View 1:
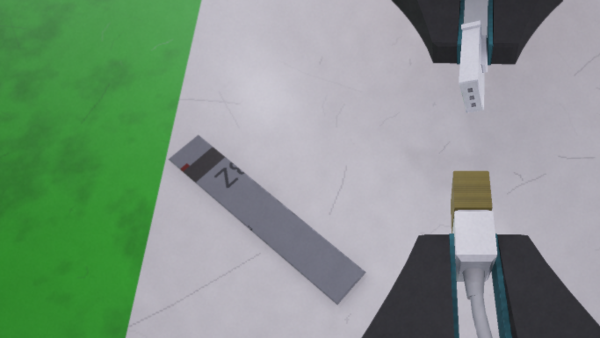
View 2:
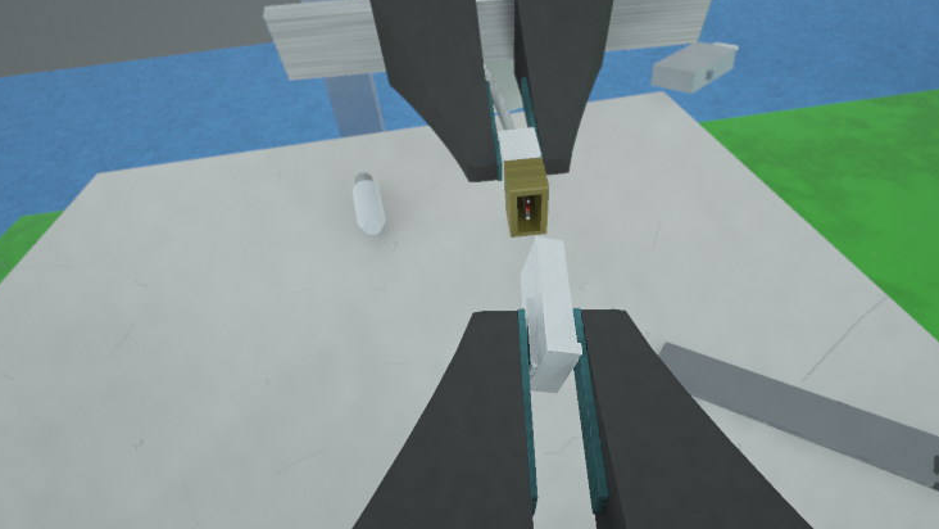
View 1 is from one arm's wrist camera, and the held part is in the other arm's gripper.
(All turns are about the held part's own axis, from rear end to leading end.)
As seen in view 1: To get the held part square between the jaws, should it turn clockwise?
Yes
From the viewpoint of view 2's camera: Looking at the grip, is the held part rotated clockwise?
Yes
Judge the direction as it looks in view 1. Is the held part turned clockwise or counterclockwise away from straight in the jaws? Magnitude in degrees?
13° counterclockwise
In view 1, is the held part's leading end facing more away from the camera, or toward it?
Toward
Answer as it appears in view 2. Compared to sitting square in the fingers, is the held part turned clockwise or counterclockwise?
Clockwise
